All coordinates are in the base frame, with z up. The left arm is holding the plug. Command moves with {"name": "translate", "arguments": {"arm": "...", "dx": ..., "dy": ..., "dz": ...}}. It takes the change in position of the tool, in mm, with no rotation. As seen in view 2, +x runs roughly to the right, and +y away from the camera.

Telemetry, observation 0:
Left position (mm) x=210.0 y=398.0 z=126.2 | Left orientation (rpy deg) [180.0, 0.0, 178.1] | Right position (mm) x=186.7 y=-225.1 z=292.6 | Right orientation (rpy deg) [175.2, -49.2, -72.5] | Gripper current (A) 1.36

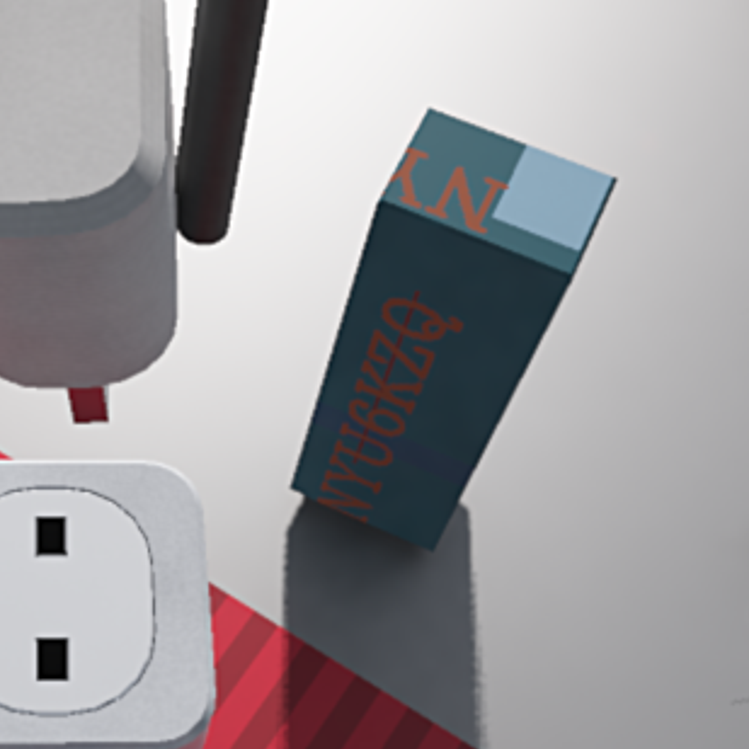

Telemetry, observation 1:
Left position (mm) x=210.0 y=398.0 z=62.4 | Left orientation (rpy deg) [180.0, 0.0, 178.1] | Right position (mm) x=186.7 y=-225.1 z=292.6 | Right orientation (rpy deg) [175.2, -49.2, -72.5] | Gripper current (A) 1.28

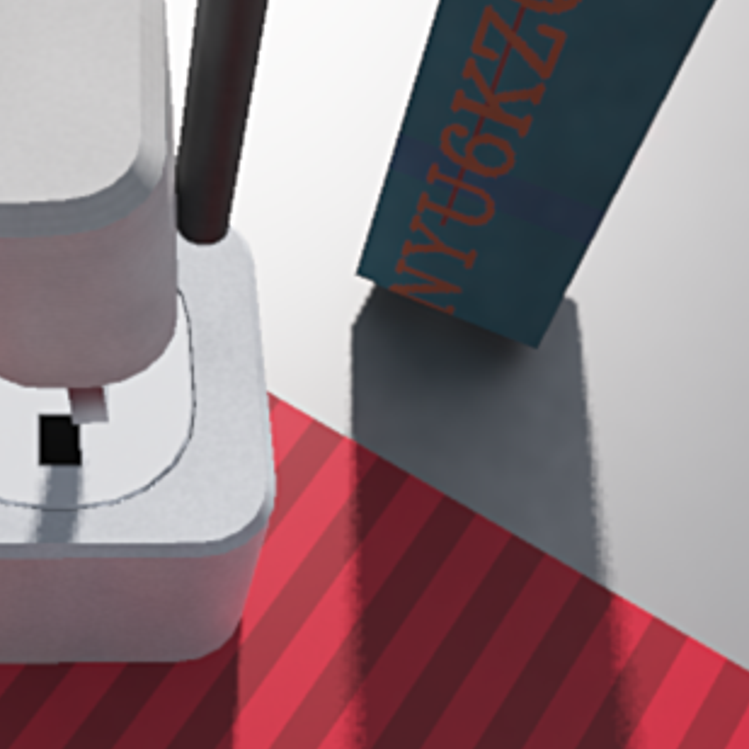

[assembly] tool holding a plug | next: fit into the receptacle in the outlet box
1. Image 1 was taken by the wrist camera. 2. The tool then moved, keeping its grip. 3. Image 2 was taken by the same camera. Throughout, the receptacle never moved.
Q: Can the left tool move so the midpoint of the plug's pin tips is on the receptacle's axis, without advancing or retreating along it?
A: {"name": "translate", "arguments": {"arm": "left", "dx": -3.8, "dy": 1.9, "dz": 0.0}}

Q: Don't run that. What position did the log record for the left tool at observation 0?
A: x=210.0 y=398.0 z=126.2

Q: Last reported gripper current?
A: 1.28 A

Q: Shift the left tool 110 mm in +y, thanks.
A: {"name": "translate", "arguments": {"arm": "left", "dx": 0.0, "dy": 110.0, "dz": 0.0}}
